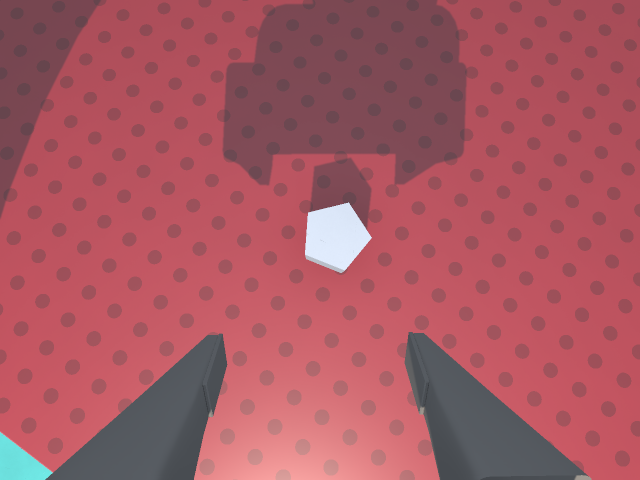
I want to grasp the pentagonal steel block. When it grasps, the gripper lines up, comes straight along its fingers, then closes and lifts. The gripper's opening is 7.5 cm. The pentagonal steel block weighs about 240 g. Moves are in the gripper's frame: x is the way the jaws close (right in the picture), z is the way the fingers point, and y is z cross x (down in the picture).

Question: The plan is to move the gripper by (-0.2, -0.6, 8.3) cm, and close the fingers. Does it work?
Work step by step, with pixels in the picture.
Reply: Open fingertips: (249, 243) and (373, 242)
Their height above the table: 1.9 cm
Way in: clear.
The fingers overlap it by 1.8 cm from their tips.
Width at the pads: 3.8 cm
Once gripped, the pads press on it head-on.
Weight: about 240 g
Center of mass: (334, 238)
The pads can hold that.
Answer: Yes.
